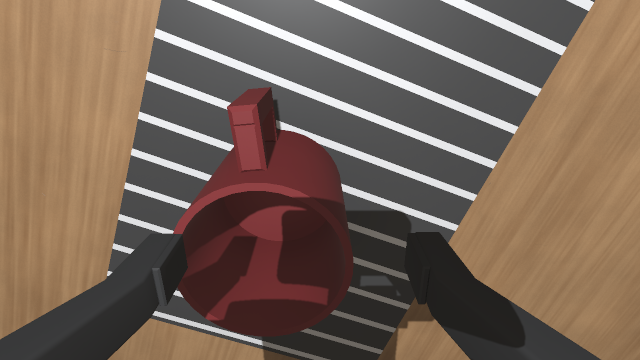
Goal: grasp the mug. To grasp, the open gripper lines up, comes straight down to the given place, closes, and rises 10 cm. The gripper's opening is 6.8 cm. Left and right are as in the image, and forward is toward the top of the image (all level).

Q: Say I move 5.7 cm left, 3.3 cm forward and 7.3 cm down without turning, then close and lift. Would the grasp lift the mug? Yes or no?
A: No
